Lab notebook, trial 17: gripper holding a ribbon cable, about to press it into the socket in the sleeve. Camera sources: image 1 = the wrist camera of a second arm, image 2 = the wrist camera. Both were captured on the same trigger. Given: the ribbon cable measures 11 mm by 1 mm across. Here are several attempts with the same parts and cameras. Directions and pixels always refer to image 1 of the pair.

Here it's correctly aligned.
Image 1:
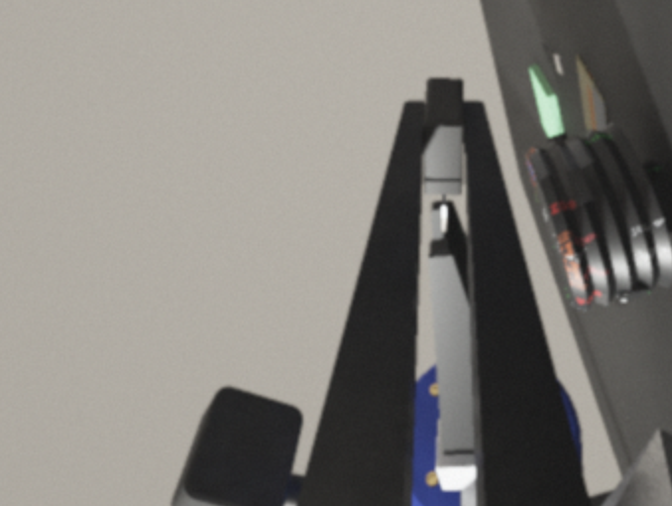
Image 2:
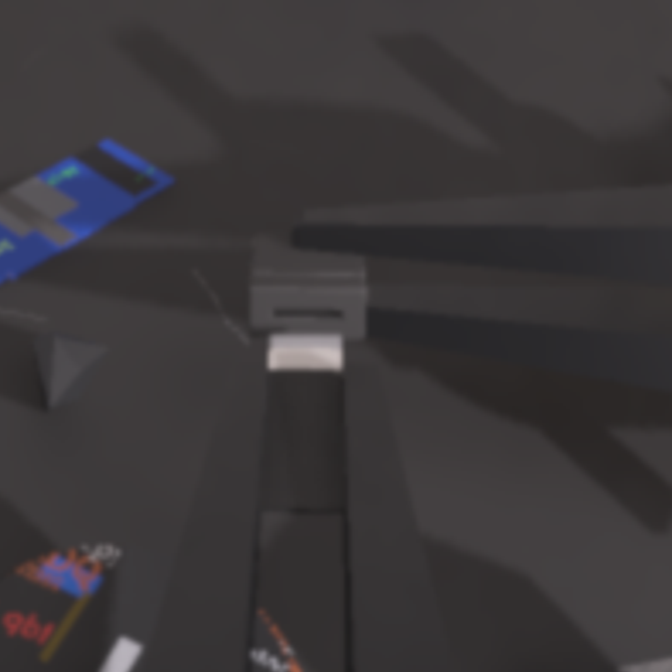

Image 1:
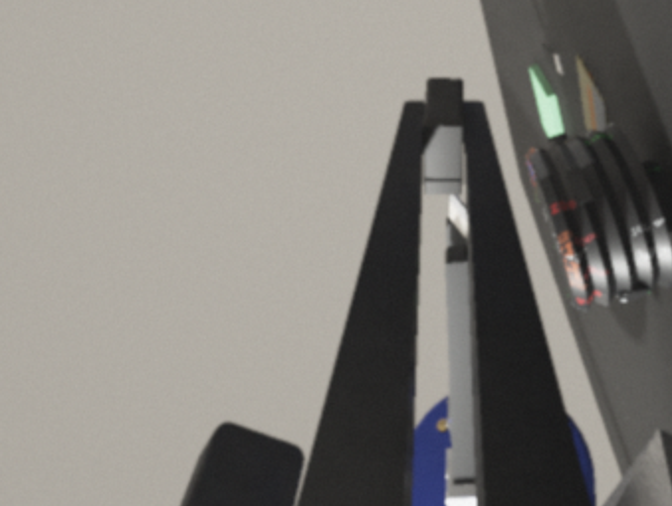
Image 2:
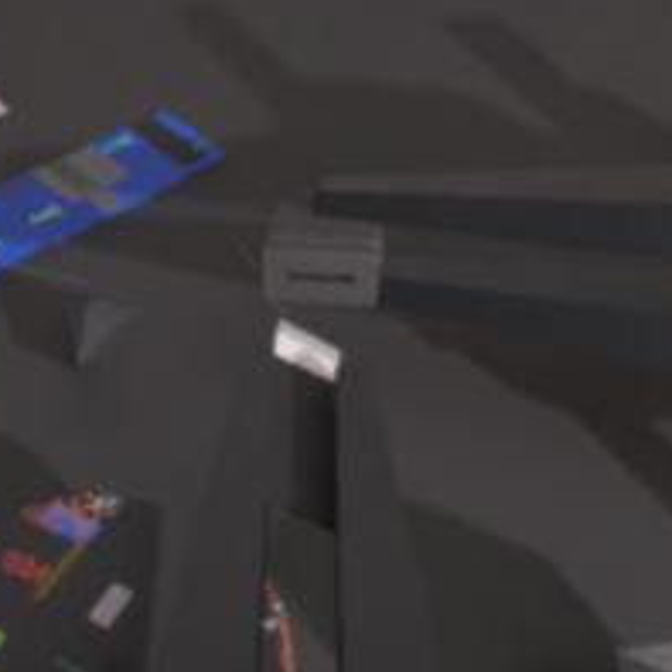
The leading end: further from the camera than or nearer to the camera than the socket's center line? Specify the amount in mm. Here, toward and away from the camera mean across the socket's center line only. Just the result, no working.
Further, 0.3 mm
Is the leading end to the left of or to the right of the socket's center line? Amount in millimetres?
Right, 4.6 mm
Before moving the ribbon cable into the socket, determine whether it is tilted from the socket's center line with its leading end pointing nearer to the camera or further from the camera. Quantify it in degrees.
Further, 4.1°
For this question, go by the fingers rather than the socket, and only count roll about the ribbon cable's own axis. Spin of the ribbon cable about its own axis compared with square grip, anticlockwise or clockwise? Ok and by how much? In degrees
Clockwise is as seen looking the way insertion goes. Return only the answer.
Clockwise, 29.2°
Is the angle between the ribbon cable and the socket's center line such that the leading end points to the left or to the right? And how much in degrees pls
0.0°
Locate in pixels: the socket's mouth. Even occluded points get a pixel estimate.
[444, 169]
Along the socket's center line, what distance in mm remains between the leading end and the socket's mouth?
12.3 mm
